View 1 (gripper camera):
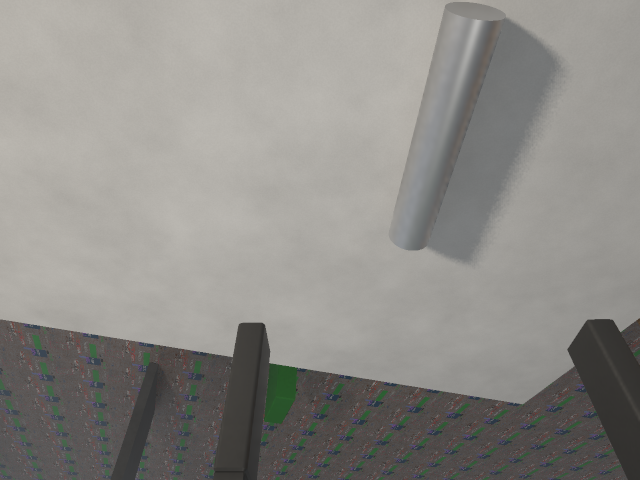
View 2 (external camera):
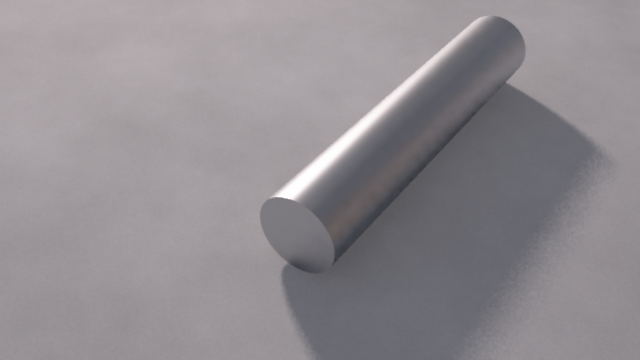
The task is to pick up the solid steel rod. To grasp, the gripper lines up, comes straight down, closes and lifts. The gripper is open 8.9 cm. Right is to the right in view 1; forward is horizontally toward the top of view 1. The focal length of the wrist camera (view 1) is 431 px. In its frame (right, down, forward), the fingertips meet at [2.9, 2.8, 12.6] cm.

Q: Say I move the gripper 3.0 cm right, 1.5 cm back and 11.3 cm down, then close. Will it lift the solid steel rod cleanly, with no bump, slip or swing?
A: No.

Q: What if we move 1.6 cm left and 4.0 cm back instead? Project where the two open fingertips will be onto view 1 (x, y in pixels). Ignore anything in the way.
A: [231, 400] and [482, 399]

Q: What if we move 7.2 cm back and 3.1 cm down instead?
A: [287, 369] and [482, 368]

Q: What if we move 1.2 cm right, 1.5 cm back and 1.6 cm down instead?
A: [310, 323] and [572, 320]

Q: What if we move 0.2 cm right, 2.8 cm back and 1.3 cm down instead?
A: [284, 350] and [534, 348]

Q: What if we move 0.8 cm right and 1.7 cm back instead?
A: [297, 368] and [578, 366]

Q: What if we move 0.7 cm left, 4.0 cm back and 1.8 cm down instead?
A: [262, 356] and [494, 355]

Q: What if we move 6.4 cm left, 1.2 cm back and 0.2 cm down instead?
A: [68, 352] and [350, 350]
